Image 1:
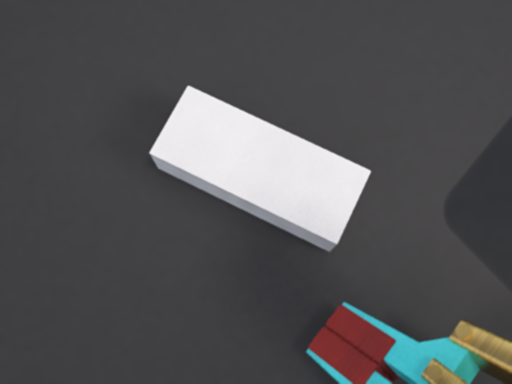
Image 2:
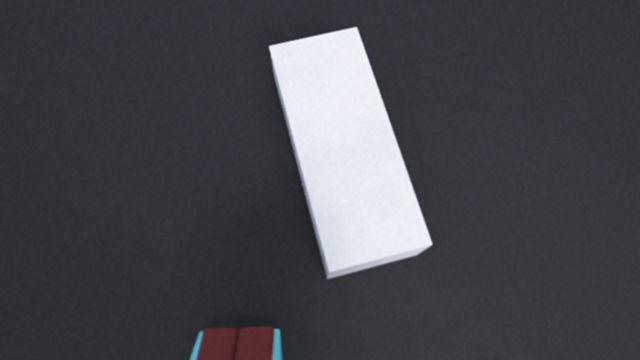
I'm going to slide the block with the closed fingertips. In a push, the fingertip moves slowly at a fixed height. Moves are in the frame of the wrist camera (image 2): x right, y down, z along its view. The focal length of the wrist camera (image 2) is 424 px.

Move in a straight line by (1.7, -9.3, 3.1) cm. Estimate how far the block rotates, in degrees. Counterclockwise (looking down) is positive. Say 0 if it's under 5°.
-16

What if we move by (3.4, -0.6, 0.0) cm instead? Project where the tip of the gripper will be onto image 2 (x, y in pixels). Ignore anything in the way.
(361, 327)
